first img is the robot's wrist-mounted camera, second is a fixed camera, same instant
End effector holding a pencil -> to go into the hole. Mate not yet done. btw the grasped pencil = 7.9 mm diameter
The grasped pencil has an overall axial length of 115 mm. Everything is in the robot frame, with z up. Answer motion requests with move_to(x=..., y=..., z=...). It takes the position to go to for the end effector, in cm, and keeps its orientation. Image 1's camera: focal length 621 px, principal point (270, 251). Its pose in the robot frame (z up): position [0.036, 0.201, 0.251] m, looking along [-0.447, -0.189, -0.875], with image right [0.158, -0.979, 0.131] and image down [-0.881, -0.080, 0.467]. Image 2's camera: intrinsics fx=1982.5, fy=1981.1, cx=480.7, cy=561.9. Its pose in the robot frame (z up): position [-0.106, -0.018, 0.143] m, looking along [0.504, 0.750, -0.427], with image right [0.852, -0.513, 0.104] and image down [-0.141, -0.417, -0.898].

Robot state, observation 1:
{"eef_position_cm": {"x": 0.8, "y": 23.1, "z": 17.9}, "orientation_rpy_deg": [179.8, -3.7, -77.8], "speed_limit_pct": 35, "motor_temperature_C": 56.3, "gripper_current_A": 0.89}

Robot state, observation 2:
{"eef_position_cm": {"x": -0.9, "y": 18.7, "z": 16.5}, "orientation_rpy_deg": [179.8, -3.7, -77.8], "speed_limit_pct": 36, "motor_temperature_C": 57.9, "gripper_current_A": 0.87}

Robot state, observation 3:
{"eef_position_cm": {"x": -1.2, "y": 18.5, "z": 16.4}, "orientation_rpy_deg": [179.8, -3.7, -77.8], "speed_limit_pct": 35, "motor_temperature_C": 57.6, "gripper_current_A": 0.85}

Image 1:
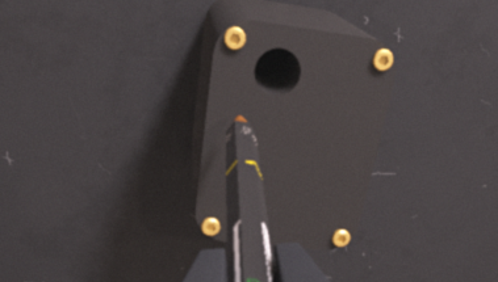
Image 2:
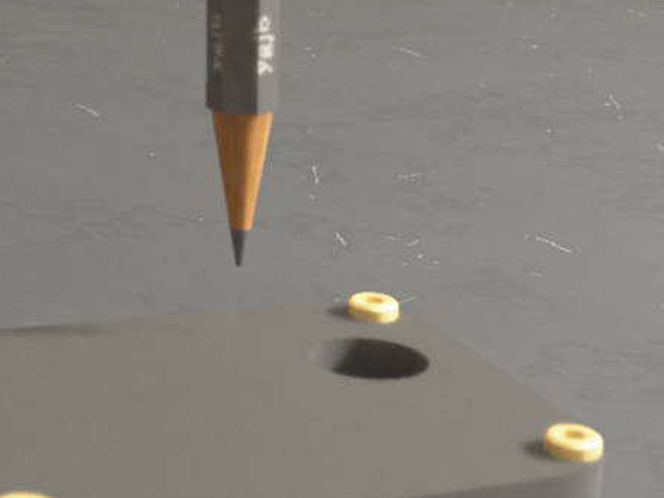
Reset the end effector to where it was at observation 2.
move_to(x=-0.9, y=18.7, z=16.5)
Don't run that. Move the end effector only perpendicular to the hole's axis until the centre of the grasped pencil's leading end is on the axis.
move_to(x=0.0, y=17.4, z=16.4)
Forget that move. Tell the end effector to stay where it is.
move_to(x=-1.2, y=18.5, z=16.4)
